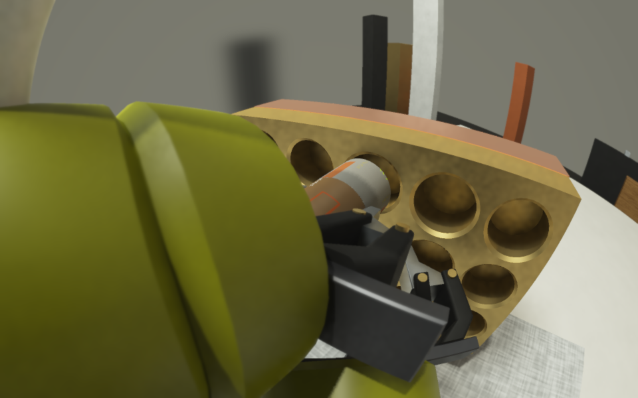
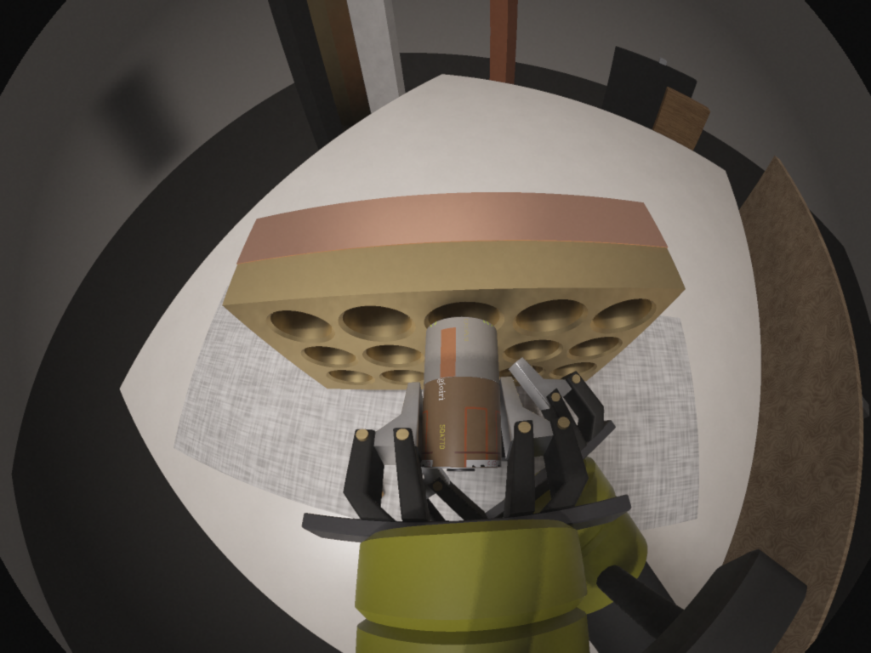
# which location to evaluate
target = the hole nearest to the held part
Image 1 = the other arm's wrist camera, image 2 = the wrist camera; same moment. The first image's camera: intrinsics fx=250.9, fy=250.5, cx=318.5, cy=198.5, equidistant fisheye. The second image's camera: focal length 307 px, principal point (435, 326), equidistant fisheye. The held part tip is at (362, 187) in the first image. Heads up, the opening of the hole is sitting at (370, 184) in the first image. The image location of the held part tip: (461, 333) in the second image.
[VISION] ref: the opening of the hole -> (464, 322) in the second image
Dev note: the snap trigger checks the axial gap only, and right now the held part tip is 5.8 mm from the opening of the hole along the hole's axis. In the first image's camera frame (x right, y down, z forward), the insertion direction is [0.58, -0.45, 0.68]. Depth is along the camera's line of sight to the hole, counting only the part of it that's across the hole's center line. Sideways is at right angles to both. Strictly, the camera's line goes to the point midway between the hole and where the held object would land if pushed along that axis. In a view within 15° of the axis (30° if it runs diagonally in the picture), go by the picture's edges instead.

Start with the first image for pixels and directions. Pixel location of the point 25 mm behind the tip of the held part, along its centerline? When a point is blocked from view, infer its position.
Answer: (337, 208)

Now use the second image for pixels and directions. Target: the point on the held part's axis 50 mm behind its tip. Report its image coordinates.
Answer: (461, 442)

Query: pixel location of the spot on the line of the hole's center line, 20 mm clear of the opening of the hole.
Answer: (466, 362)

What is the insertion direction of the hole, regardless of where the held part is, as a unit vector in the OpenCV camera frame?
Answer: [0.00, -0.89, 0.45]

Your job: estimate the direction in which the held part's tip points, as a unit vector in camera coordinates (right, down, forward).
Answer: [0.03, -0.89, 0.45]

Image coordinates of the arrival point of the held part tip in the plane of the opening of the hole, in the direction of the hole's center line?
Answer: (461, 322)

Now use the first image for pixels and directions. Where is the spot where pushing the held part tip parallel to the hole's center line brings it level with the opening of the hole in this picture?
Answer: (367, 182)

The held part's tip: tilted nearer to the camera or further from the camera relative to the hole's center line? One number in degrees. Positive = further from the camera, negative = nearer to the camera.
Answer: -1

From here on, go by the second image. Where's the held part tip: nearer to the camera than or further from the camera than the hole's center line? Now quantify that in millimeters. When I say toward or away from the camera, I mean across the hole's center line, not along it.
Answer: Nearer, 0.5 mm
